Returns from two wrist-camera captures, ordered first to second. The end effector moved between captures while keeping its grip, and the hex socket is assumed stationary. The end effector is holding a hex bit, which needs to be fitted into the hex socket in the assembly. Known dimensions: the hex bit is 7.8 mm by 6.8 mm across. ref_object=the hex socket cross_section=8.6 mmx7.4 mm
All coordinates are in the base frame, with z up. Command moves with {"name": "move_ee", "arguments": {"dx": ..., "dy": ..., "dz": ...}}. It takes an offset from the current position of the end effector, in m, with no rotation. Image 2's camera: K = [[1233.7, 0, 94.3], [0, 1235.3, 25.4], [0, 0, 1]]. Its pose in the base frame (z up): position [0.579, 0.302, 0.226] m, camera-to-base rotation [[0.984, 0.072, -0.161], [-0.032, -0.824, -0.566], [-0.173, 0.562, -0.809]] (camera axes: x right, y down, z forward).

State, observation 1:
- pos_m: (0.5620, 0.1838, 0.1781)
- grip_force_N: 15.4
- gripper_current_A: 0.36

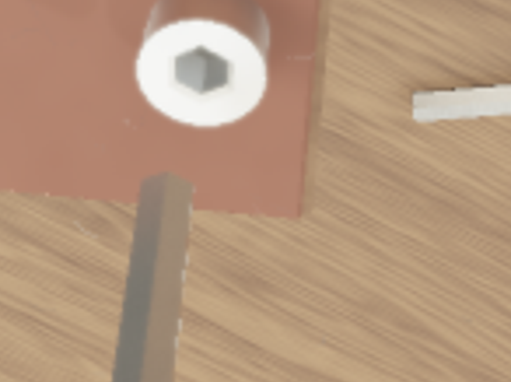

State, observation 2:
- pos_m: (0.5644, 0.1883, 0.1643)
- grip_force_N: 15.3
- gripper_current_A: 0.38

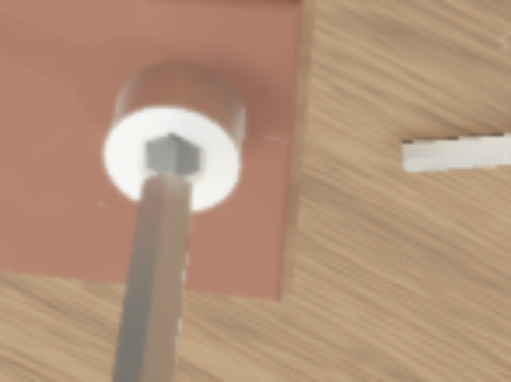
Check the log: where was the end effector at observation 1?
(0.5620, 0.1838, 0.1781)
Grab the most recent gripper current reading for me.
0.38 A
